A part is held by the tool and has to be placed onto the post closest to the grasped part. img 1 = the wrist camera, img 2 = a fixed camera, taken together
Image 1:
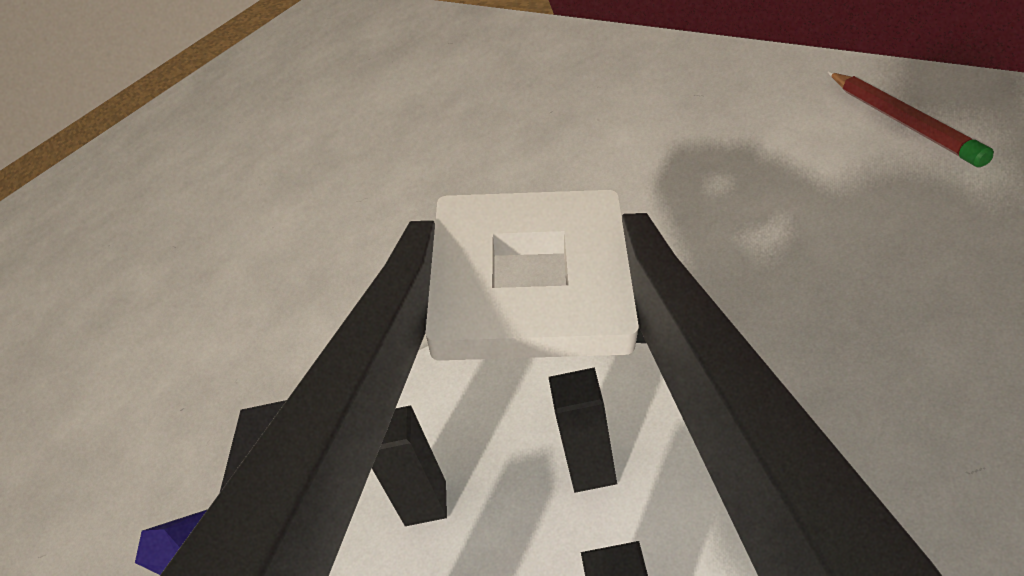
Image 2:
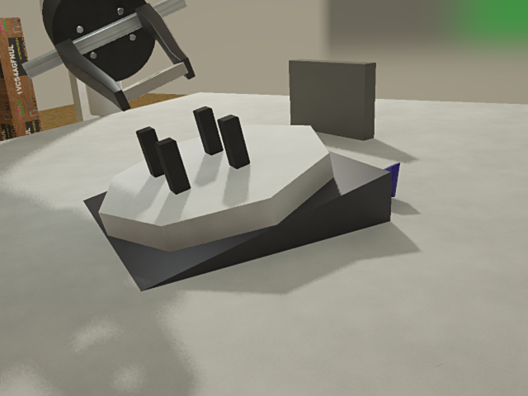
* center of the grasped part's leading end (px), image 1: [530, 280]
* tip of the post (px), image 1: [574, 387]
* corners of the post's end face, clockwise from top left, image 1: [551, 376], [591, 368], [599, 399], [557, 408]
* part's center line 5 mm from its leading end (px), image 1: [529, 263]
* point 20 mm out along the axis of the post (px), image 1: [562, 327]
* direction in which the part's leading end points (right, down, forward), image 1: [0.03, 0.64, 0.77]
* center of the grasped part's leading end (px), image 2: [155, 87]
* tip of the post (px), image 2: [164, 141]
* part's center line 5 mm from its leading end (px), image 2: [151, 79]
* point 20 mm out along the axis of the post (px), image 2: [154, 110]
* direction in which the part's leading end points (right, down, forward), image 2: [0.41, 0.85, 0.32]
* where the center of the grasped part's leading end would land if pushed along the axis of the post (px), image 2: [171, 139]
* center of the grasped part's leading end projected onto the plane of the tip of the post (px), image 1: [555, 387]
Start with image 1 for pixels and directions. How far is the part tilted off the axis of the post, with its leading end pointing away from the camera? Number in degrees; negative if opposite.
9.1
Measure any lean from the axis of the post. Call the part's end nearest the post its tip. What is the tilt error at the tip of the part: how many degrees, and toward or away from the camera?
9.1° away from the camera
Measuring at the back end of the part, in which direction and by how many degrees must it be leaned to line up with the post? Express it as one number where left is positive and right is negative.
+7.6°
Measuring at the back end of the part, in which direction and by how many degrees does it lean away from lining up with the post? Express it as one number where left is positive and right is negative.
-7.6°
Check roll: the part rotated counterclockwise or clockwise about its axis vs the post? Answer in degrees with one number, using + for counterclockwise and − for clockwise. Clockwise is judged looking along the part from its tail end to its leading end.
-6.2
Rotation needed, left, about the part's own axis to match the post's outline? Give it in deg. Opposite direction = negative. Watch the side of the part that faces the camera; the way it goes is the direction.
-6.2
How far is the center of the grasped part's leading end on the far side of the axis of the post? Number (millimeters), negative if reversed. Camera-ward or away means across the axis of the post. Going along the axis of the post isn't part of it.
1
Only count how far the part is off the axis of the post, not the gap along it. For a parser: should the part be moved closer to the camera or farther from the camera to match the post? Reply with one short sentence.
It should be moved closer to the camera.
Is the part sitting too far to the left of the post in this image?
Yes
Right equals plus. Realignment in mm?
4 mm
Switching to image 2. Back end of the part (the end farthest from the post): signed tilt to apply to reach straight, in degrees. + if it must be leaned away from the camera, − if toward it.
-6.9°
